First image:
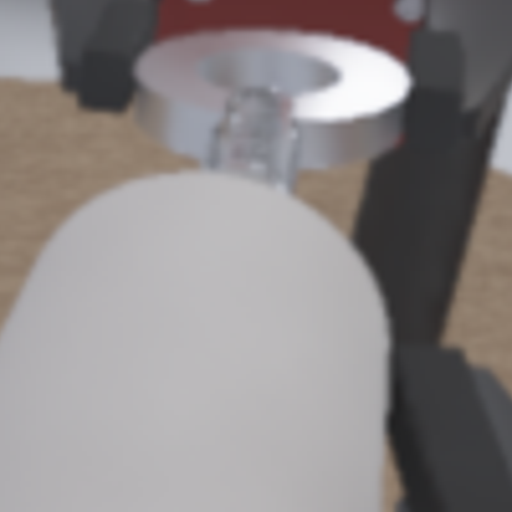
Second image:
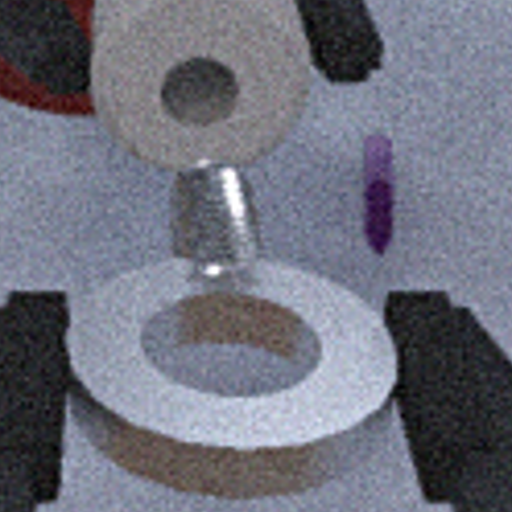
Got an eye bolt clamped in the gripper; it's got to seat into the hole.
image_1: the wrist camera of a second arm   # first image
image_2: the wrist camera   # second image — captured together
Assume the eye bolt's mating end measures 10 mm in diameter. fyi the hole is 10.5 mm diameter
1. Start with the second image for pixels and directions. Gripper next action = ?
It's lined up and straight, so push it straight in.
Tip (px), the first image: [239, 209]
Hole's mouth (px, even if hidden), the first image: [205, 343]
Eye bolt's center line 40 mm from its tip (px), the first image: [272, 79]
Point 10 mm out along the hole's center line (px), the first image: [218, 292]
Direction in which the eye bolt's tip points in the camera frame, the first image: [-0.22, 0.41, -0.89]
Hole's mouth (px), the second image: [199, 92]
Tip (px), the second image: [210, 195]
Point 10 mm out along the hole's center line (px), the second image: [203, 125]
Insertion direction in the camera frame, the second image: [0.01, -0.49, 0.87]
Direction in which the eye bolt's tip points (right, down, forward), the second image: [0.01, -0.49, 0.87]
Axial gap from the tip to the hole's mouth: 28.6 mm
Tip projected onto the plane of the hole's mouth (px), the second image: [199, 91]
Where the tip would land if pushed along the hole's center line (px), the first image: [205, 341]
